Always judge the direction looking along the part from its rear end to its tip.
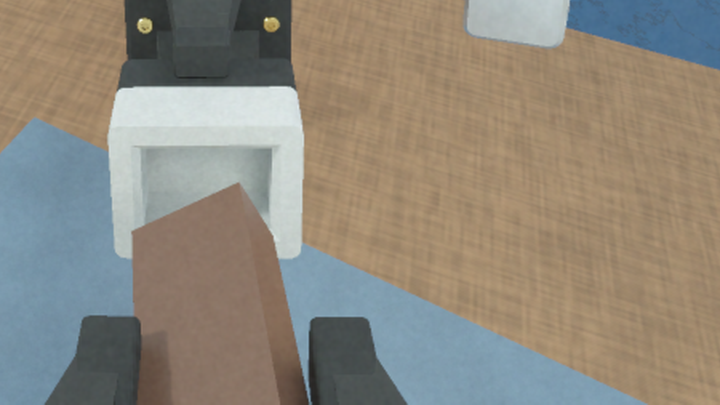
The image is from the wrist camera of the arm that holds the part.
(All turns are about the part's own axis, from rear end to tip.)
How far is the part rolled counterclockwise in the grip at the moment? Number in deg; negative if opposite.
26
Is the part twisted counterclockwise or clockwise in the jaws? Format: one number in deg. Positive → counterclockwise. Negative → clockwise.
26
